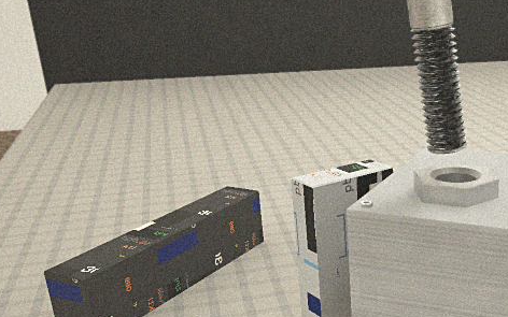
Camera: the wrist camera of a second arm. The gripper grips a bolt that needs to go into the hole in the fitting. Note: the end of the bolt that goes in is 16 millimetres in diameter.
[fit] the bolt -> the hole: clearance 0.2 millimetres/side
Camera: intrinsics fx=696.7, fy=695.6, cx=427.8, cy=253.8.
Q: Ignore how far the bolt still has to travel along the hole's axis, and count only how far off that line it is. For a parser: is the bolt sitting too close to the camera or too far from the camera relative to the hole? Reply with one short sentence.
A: It is too far from the camera.

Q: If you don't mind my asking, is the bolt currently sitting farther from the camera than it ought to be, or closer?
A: farther

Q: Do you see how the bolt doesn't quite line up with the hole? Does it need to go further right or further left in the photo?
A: It needs to go further right.

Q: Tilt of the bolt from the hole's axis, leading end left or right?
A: Right
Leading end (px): (447, 148)
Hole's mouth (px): (455, 174)
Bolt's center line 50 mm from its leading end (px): (430, 13)
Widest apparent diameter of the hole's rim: 42 px
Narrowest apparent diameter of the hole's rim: 13 px
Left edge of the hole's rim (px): (434, 174)
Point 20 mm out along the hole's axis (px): (456, 123)
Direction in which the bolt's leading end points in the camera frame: [0.13, 0.90, 0.42]
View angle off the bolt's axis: 74°
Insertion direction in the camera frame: [0.00, 0.91, 0.40]
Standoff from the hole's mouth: 8.9 mm
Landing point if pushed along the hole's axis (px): (447, 170)
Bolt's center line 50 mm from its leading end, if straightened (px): (449, 11)
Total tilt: 8°
